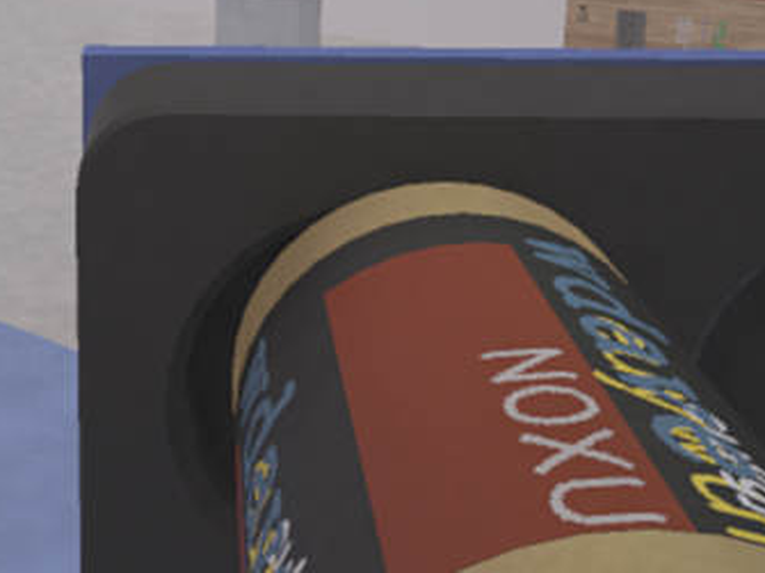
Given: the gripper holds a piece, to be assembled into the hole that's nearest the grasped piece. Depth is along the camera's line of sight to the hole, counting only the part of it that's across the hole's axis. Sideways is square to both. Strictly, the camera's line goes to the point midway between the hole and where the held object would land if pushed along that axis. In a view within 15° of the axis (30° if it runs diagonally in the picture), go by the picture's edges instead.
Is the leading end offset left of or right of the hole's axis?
Right
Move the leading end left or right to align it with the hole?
Left
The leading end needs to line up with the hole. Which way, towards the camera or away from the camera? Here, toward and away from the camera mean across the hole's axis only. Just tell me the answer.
Away
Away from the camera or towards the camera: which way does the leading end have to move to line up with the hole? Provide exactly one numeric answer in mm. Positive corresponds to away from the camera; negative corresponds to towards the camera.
5.6
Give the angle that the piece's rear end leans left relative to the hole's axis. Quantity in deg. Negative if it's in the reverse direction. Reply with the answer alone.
1
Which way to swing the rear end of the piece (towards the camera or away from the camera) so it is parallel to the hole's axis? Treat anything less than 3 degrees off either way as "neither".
neither
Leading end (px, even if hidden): (431, 364)
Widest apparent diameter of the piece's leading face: 356 px
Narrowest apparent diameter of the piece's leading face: 321 px
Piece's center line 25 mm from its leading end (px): (500, 541)
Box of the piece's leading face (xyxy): [256, 198, 609, 520]
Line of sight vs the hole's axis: 31 degrees
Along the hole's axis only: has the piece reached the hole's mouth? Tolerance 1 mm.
No
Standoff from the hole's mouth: 5.3 mm
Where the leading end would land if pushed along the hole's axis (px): (420, 336)
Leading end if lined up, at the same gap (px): (390, 436)
